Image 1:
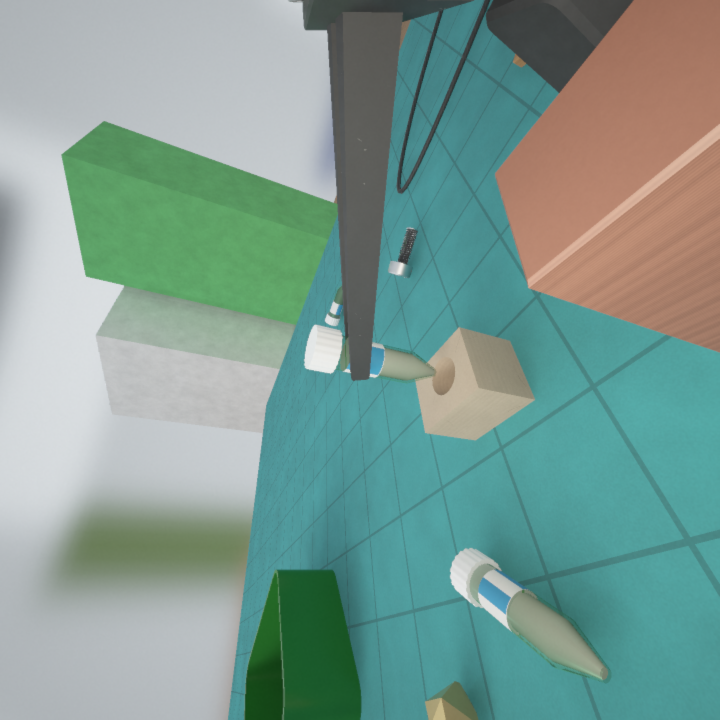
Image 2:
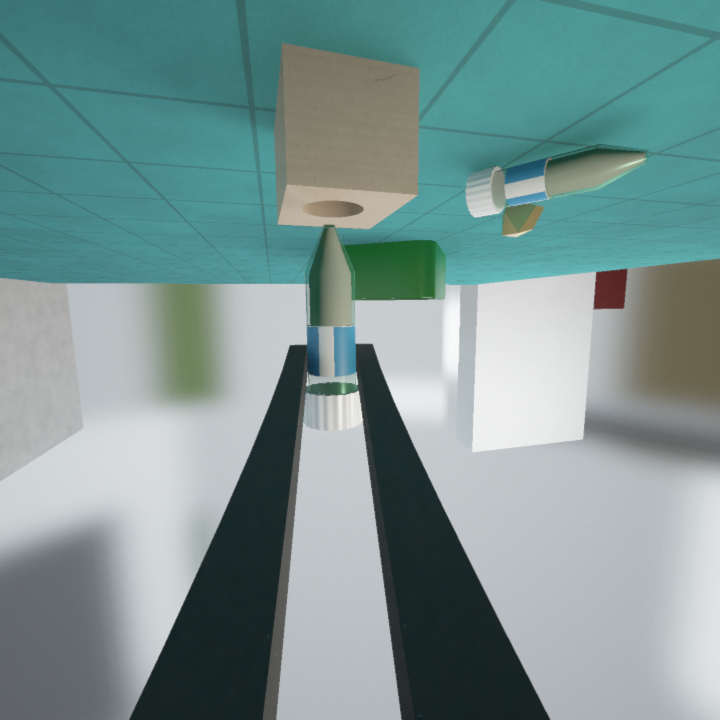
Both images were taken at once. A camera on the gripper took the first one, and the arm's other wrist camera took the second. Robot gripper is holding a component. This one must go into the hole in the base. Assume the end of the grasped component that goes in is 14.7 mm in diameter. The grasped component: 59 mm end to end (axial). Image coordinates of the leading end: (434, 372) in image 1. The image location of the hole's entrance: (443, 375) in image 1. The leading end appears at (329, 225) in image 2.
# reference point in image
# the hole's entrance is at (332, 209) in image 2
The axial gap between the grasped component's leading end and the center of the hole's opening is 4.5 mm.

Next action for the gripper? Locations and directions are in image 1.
It's lined up and straight, so guide it straight in.
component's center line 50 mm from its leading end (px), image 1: (331, 350)
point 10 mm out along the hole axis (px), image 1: (424, 371)
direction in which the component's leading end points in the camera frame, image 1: [0.93, 0.20, 0.32]
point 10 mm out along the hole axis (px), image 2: (333, 245)
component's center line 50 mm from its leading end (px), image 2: (332, 392)
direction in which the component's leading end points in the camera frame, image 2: [-0.01, -0.99, -0.13]
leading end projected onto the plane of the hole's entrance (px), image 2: (328, 209)
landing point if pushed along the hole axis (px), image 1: (442, 374)
